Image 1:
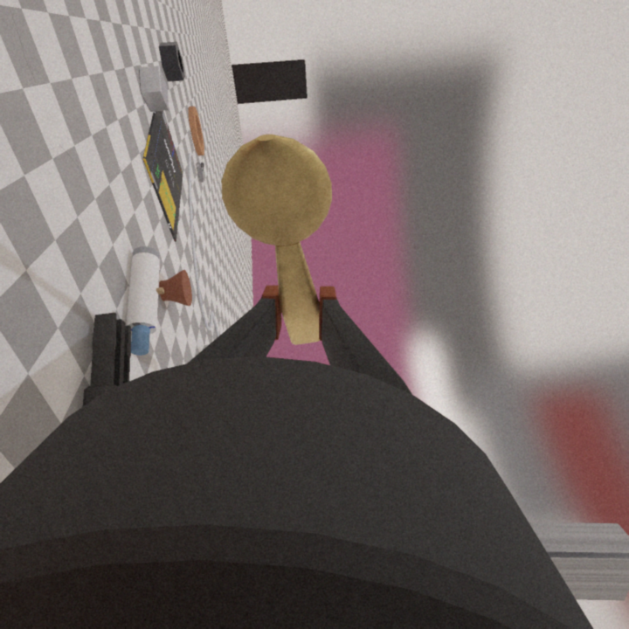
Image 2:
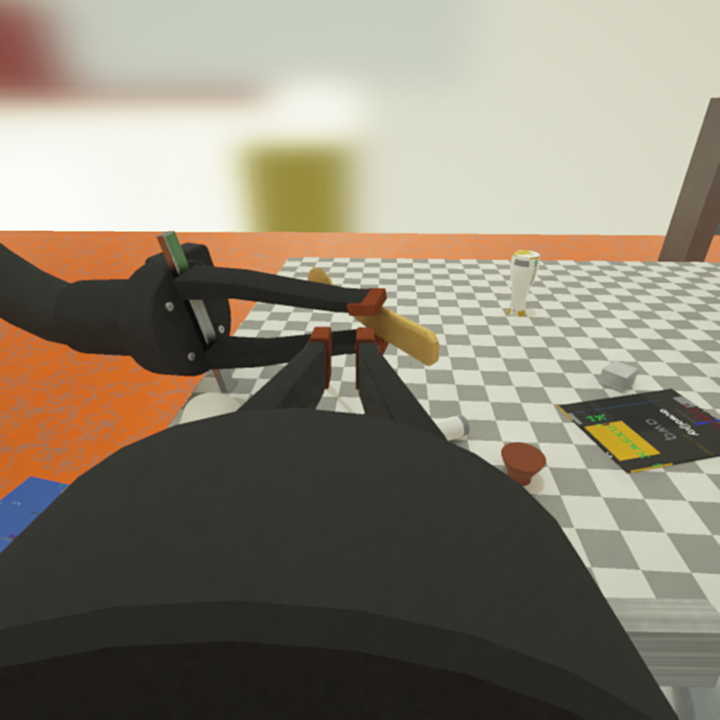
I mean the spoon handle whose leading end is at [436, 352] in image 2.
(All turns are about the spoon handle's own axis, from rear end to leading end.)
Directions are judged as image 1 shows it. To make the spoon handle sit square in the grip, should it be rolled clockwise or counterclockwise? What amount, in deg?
Clockwise, 9°
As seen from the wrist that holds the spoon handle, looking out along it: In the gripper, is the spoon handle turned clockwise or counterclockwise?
Counterclockwise
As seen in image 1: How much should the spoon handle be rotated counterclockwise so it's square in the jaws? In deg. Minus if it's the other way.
-9
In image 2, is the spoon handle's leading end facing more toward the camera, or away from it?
Toward
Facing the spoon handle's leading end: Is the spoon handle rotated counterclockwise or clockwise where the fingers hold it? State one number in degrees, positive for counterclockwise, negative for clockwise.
-9
